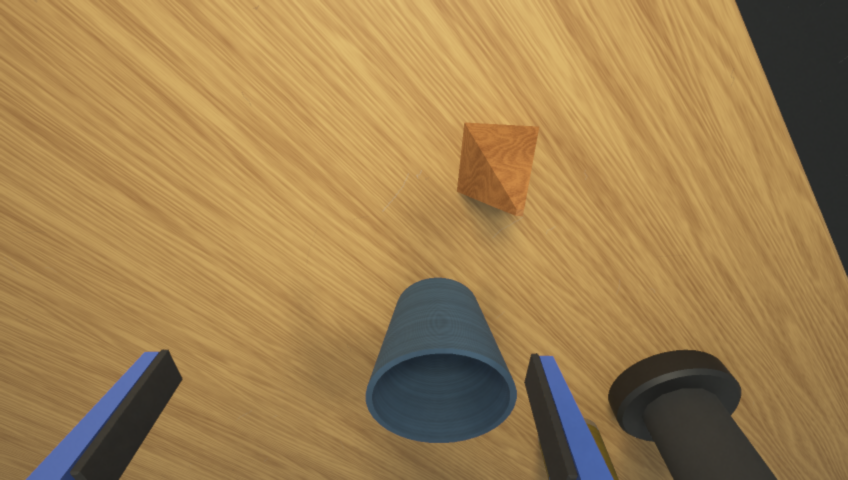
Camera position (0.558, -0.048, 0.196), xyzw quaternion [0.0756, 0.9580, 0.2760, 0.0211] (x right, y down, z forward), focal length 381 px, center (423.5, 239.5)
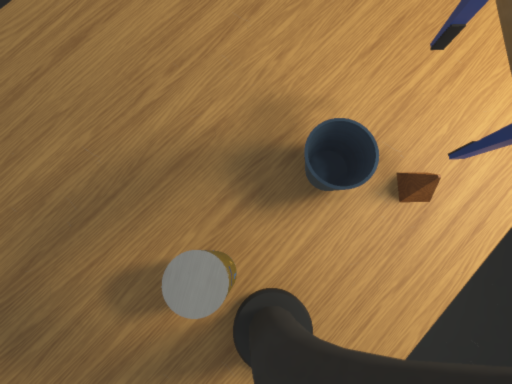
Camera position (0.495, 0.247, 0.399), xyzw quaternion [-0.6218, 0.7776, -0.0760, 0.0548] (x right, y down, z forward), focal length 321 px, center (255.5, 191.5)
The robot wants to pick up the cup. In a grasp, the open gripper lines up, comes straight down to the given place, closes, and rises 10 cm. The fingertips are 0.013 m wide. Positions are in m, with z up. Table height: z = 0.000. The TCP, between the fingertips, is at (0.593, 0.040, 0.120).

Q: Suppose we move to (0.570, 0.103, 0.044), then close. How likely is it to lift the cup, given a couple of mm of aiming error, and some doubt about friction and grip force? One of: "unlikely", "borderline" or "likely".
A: borderline
